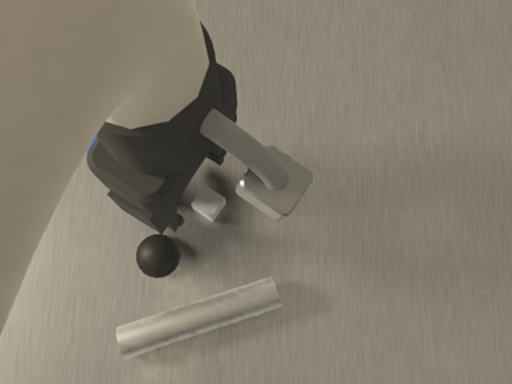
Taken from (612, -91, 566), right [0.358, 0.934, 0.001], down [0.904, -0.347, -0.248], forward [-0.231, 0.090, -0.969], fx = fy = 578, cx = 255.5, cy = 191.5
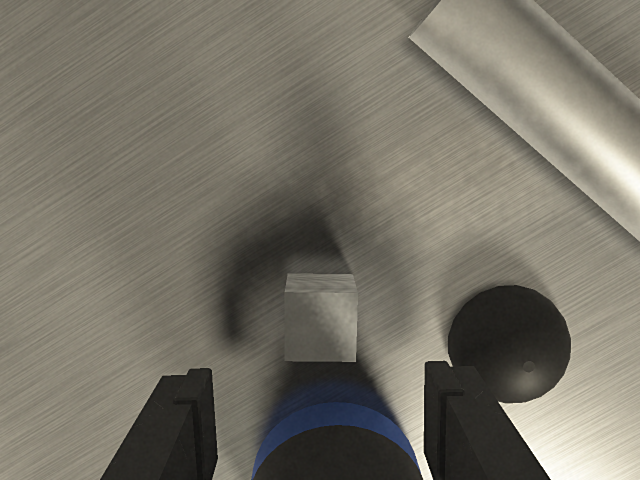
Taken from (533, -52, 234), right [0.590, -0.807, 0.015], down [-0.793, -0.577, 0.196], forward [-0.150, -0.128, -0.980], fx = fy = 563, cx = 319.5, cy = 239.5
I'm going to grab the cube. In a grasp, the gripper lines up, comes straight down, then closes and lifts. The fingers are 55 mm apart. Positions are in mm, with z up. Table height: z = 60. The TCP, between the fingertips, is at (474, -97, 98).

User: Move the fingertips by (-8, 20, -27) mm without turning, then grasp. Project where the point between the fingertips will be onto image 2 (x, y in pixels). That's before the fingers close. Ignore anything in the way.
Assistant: (251, 351)

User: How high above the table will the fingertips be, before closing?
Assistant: 11 mm

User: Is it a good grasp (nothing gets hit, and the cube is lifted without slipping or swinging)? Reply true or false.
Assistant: false
